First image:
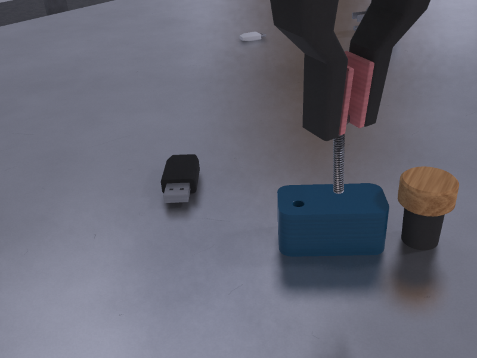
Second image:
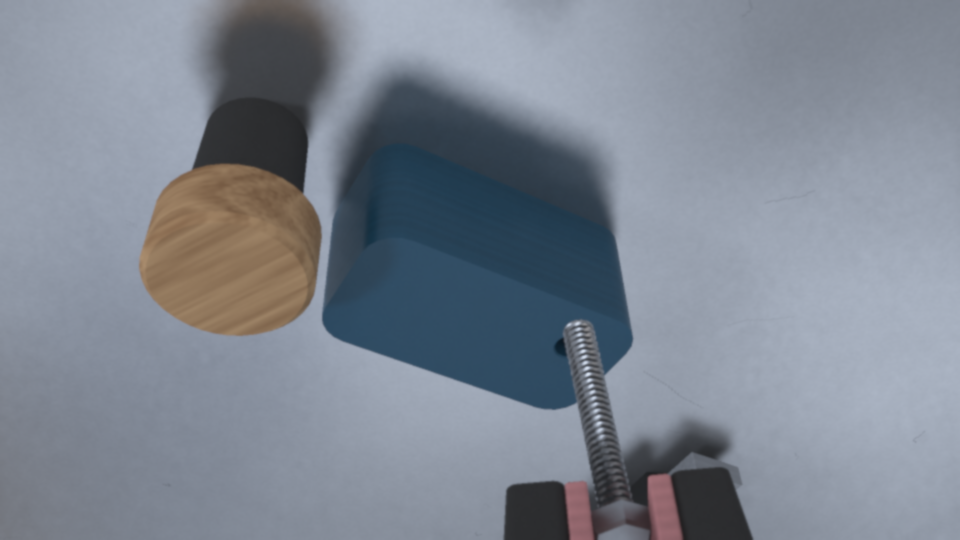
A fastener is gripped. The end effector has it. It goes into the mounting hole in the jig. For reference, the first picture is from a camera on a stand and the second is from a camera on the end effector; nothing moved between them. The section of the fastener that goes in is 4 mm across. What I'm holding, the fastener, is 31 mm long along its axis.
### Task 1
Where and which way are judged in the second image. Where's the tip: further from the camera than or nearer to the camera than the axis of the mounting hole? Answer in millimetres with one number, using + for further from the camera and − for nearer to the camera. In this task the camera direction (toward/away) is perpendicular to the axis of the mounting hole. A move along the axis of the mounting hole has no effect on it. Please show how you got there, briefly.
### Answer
The second image: tip at (578, 329), mounting hole at (570, 347)
The first image: tip at (338, 191), mounting hole at (298, 203)
Let g be the gap along the axis, d the offset away from the second image's camera, and s the offset to the right in the second image
s ≈ 1.3 mm
In the second image it looks -2.2 mm out along the axis: 0.75 g + 0.66 d = -2.2
In the first image it looks 14.6 mm across the axis (right is positive): -0.67 d - 0.74 s = 14.6
Solving: g = 17.5 mm, d = -23.2 mm
Answer: -23.2
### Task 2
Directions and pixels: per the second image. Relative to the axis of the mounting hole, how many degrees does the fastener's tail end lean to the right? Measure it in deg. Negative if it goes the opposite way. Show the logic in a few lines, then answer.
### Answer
Tip at (578, 329)
20 mm back along its center line: (605, 458)
If it were straight, that would be at (594, 460)
The difference has a component of 11.2 px to the right
At about 8.91 px/mm, that's 11.2 / 8.91 = 1.3 mm
Its tail end leans asin(1.3 / 20) = 4° that way, so its tip points to the left
Answer: 4
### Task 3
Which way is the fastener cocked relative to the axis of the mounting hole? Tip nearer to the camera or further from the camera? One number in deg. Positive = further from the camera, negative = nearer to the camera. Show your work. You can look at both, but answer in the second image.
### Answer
If it were straight, the fastener would be seen about 48° from end-on
It's seen about 48° from end-on
Its tail end leans 48 - 48 = 0°
Answer: 0
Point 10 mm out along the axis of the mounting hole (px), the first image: (298, 182)
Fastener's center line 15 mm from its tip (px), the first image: (338, 155)
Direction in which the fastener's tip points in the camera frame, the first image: [0.10, 0.84, 0.53]
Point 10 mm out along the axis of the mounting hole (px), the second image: (576, 398)
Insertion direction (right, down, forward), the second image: [-0.03, -0.70, 0.72]
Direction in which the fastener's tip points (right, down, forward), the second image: [-0.09, -0.69, 0.72]
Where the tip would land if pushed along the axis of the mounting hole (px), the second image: (566, 236)
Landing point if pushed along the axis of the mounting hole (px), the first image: (336, 229)
